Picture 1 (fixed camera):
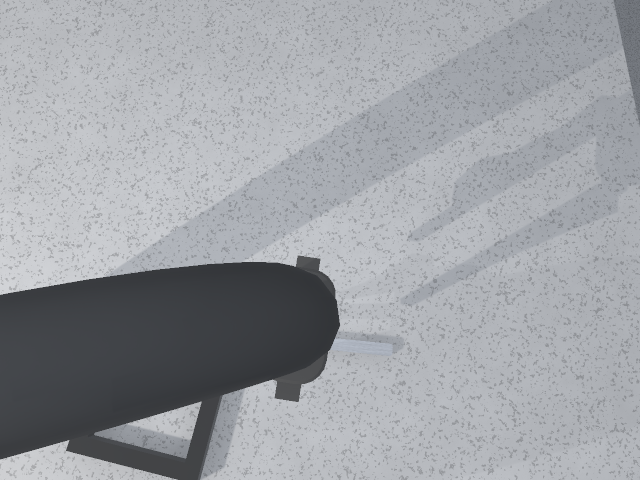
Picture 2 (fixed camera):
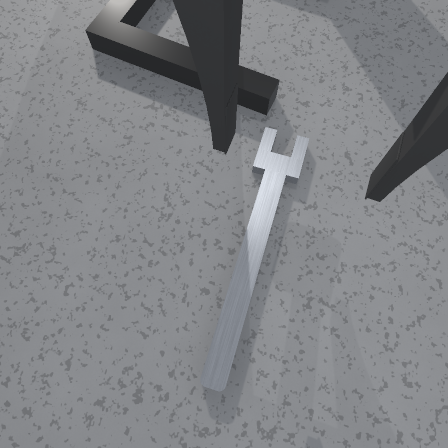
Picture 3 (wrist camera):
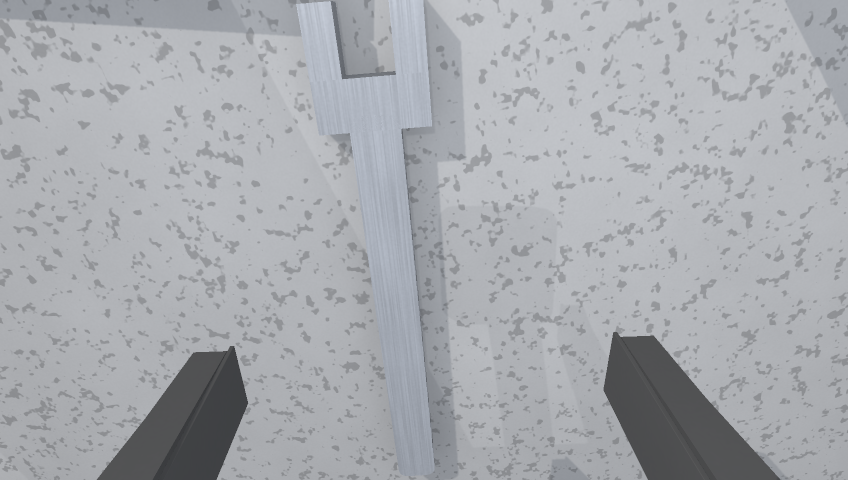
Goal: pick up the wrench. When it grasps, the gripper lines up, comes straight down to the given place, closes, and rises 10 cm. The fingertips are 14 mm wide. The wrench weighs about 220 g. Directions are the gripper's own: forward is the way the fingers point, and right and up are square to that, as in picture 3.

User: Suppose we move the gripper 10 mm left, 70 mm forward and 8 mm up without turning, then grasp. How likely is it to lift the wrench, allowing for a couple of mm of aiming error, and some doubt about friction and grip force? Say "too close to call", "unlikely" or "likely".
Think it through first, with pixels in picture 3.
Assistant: Open fingertips: [274, 205] and [499, 197]
Their height above the table: 6 mm
Way in: clear.
The fingers overlap it by 3 mm from their tips.
Width at the pads: 15 mm
Once gripped, the pads press on it head-on.
Weight: about 220 g
Center of mass: [393, 265], 25 mm horizontally from the middle of where it's gripped
The pads can hold that.
Answer: likely
